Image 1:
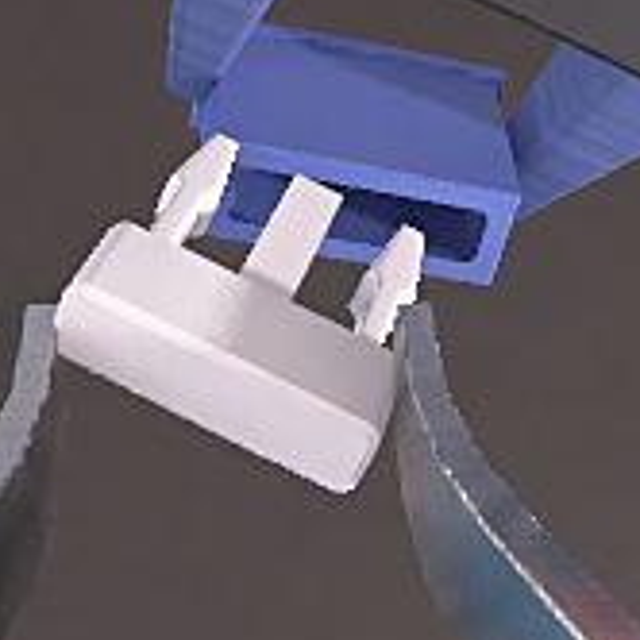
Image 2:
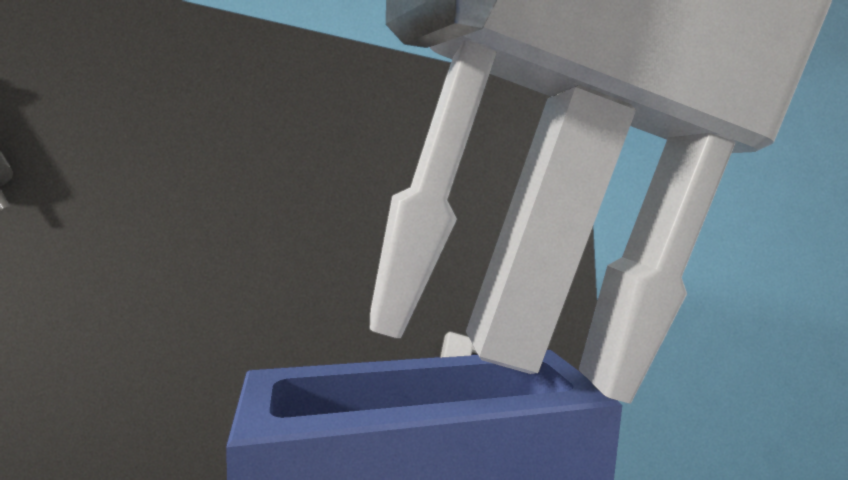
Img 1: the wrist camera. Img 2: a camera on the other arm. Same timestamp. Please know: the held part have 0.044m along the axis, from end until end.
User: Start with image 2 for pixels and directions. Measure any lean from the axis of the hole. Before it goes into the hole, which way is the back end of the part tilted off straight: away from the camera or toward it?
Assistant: The back end is tilted 4° away from the camera.
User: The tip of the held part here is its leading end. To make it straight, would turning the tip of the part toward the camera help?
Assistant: No
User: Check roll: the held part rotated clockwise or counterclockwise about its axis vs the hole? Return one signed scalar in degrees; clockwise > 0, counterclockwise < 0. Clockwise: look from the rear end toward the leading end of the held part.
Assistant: +9
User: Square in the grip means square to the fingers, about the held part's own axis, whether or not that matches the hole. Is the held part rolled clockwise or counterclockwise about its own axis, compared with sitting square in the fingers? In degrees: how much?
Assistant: 21° clockwise
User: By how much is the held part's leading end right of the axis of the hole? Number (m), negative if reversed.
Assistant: +0.0076
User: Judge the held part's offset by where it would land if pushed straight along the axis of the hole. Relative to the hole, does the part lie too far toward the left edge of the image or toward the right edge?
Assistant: It lies too far toward the right edge.
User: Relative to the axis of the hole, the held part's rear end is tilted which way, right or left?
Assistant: Right
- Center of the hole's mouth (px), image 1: (358, 215)
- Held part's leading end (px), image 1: (310, 205)
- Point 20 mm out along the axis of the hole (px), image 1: (366, 306)
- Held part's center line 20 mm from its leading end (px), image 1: (269, 281)
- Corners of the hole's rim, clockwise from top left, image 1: (237, 165), (491, 212), (473, 264), (224, 219)
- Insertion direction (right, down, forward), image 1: [-0.01, -0.60, 0.80]
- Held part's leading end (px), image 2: (498, 355)
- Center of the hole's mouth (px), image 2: (427, 384)
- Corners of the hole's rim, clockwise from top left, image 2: (273, 379), (542, 359), (579, 389), (268, 419)
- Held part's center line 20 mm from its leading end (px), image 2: (561, 179)
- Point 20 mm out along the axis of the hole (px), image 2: (434, 207)
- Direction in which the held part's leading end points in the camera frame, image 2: [-0.31, 0.94, 0.11]
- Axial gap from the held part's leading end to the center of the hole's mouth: 0.0042 m
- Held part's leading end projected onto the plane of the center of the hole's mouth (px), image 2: (495, 391)
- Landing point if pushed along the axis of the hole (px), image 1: (309, 188)
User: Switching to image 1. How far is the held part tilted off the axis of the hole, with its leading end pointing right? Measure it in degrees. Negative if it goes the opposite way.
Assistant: +15
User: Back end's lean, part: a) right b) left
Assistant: b
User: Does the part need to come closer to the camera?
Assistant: No.
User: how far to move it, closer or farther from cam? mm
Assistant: farther, 4.7 mm
